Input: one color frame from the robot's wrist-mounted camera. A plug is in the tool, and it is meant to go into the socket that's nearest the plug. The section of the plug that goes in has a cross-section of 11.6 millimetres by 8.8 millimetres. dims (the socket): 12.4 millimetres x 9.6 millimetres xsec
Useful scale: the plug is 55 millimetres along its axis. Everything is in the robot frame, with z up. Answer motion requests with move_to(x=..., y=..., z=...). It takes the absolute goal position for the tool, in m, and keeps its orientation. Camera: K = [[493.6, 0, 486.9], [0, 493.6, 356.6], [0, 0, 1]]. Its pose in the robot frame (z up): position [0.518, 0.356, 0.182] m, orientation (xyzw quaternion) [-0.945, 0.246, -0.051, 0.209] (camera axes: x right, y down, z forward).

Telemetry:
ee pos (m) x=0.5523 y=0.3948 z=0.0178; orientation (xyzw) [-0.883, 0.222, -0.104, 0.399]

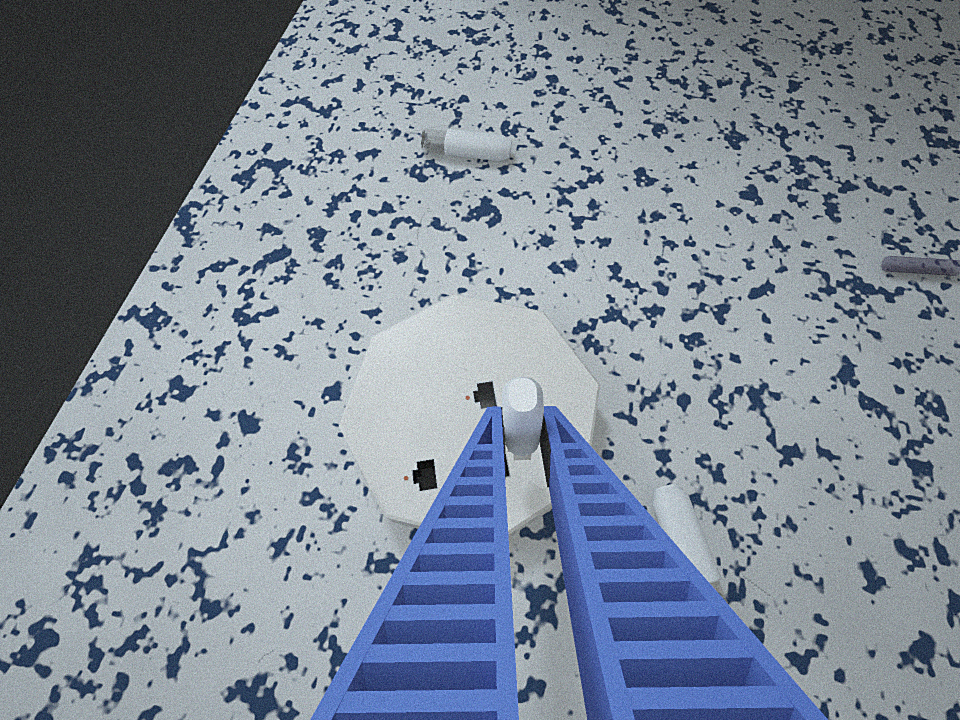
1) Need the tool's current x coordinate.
0.5523

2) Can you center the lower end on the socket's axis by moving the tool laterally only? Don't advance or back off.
move_to(x=0.5438, y=0.3972, z=0.0178)
